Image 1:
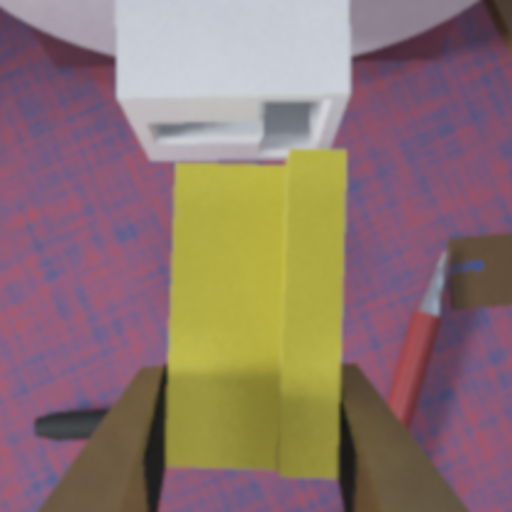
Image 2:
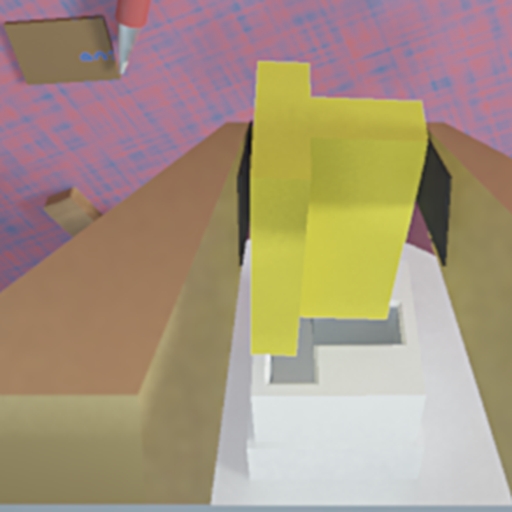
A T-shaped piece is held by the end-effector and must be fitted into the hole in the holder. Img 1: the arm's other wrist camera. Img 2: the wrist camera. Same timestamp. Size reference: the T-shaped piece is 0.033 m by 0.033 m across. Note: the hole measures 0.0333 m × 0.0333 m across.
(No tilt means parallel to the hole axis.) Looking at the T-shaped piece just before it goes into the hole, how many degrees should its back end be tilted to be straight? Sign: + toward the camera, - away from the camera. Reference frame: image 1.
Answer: -3°
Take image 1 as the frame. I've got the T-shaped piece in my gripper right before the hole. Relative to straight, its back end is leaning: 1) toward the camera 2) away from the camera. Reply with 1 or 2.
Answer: 1
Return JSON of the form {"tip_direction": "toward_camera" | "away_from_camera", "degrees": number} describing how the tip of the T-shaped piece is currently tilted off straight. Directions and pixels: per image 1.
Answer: {"tip_direction": "away_from_camera", "degrees": 3}
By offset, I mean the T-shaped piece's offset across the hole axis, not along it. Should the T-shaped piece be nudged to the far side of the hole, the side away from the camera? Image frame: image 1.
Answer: No
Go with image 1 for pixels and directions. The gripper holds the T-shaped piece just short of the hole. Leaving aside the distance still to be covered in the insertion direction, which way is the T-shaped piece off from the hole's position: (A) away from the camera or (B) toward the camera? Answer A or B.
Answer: A
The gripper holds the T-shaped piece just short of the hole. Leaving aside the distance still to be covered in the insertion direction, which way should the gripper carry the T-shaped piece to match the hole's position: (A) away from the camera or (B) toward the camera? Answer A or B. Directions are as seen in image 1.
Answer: B
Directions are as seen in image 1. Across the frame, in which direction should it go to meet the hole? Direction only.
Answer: left
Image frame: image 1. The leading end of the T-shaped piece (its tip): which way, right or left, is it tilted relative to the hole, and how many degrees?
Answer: Right, 3°
